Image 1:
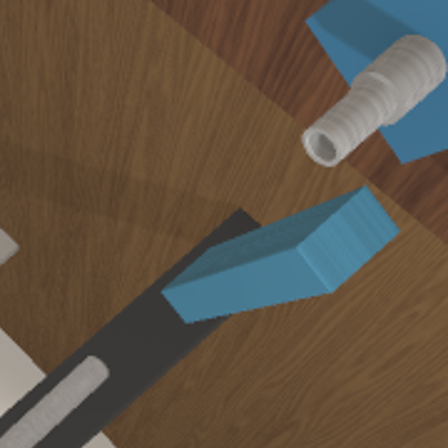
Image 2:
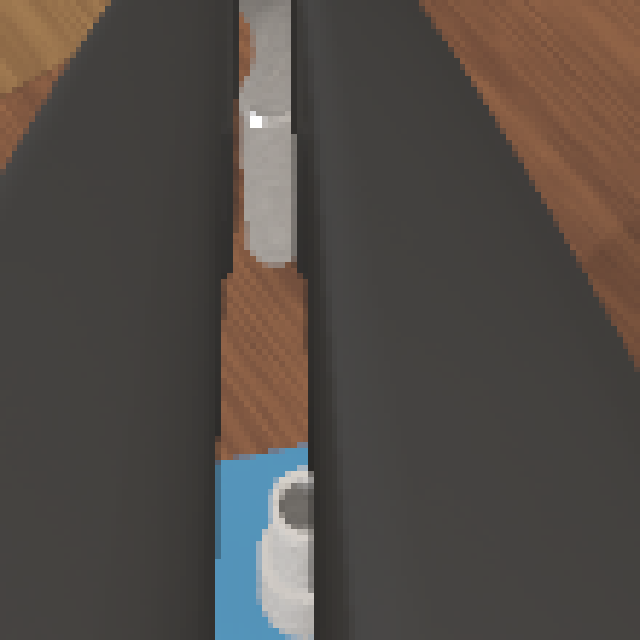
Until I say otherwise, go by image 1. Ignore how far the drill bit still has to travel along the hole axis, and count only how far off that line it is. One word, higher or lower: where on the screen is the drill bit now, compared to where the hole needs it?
lower
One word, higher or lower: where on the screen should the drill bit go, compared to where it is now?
higher
